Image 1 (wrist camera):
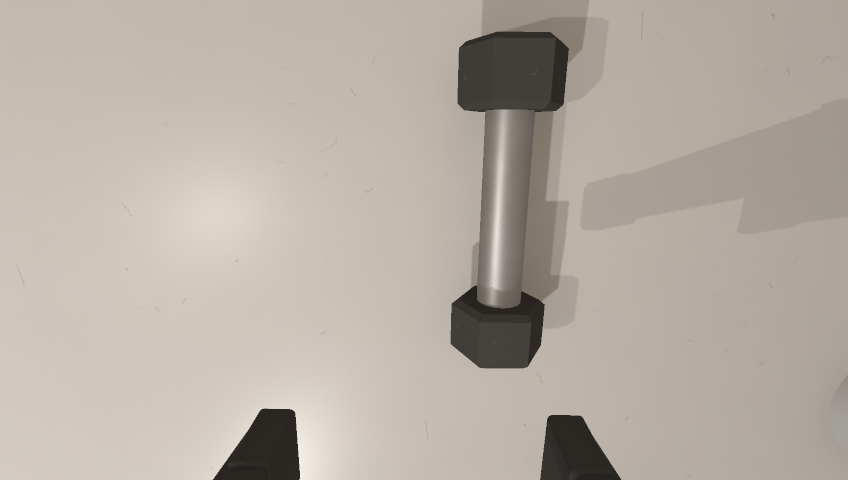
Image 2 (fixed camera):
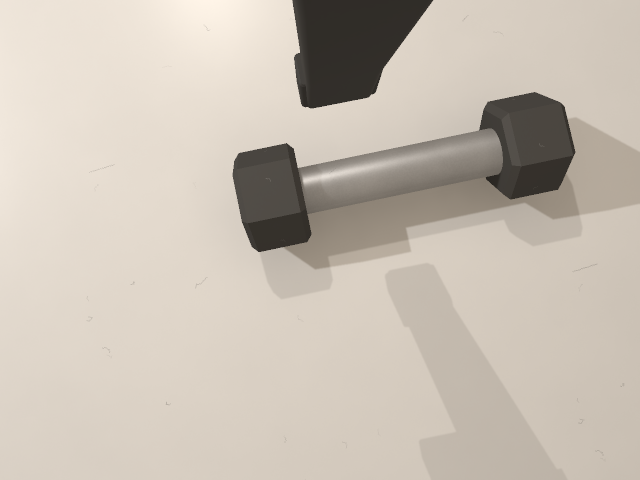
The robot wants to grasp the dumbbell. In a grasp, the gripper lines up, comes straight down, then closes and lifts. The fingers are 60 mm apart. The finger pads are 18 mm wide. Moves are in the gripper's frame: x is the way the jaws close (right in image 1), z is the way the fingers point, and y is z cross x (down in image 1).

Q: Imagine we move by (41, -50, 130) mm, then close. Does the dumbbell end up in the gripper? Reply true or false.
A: true

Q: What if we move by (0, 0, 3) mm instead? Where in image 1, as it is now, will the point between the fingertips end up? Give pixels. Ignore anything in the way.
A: (420, 437)
